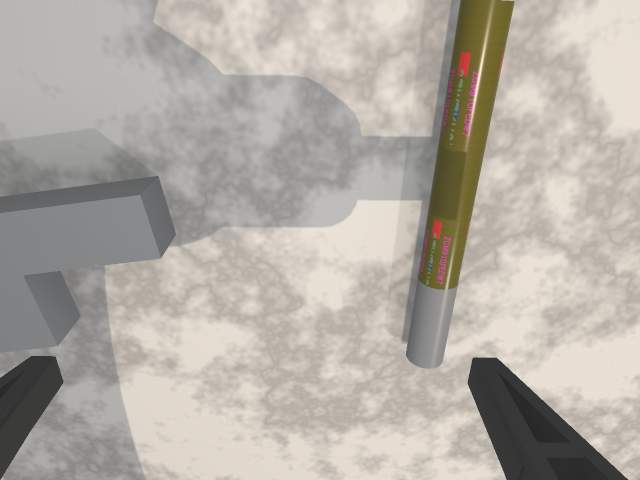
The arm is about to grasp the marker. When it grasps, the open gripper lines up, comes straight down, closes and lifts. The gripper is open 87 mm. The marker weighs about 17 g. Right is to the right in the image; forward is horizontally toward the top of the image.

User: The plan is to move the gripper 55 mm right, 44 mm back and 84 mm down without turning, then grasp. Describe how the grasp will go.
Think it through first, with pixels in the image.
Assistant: Open fingertips: (318, 309) and (524, 309)
Their height above the table: 8 mm
Way in: clear.
The fingers overlap it by 8 mm from their tips.
Width at the pads: 15 mm
Once gripped, the pads press on it about 5° from head-on.
Weight: about 17 g
Center of mass: (449, 211), 45 mm horizontally from the middle of where it's gripped
The pads can hold that.
Answer: It's held firmly, and lifts cleanly.
